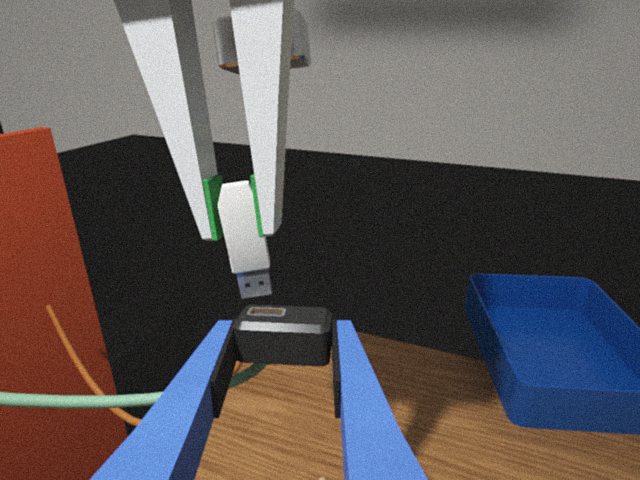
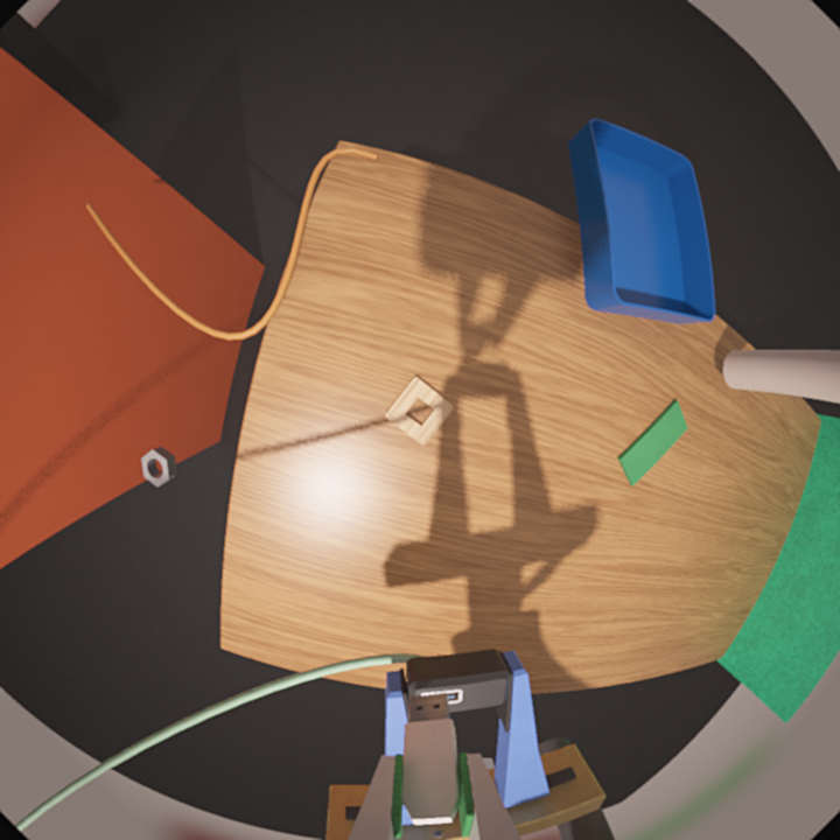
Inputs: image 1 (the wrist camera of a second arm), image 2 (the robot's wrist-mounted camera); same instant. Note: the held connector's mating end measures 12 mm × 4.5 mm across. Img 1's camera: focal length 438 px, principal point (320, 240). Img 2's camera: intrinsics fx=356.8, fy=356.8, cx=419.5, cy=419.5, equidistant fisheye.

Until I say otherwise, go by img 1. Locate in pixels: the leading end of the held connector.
(257, 293)
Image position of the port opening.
(266, 311)
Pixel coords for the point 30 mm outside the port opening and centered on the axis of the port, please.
(263, 237)
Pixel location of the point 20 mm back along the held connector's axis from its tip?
(248, 248)
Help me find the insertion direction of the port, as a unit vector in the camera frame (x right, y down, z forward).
[0.00, 0.96, 0.29]
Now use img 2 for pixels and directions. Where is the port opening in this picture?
(441, 698)
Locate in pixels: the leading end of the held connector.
(429, 697)
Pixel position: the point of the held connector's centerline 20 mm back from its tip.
(430, 746)
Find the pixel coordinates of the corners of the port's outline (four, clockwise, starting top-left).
(423, 695), (459, 691), (458, 700), (423, 704)
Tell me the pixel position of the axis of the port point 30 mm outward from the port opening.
(457, 763)
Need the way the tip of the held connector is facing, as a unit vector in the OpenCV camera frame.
[0.00, -0.15, 0.99]
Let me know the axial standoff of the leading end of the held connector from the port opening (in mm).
4.8
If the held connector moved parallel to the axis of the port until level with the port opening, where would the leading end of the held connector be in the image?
(427, 688)
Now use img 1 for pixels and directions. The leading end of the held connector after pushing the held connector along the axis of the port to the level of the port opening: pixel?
(257, 304)
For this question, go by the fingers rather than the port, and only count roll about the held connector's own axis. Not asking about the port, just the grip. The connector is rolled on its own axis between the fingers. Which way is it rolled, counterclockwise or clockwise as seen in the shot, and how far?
Counterclockwise, 11°
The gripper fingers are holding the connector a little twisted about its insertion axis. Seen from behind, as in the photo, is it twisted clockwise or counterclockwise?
Counterclockwise
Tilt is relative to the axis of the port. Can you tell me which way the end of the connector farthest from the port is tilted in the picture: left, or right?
Left
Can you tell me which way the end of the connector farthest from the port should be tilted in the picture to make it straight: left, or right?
Right
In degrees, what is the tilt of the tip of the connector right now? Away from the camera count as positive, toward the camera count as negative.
+6°
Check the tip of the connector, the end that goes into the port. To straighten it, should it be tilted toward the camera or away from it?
Toward the camera
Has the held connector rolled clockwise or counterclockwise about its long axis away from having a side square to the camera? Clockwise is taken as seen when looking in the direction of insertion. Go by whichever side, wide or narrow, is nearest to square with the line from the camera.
clockwise
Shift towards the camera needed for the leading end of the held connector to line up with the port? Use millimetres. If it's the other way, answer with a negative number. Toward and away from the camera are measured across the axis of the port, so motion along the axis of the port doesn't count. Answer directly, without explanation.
+6.7
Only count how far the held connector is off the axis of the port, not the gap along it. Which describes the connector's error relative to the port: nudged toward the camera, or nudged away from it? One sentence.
It's nudged away from the camera.
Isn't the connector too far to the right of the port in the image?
No
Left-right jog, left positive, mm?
-3.4 mm
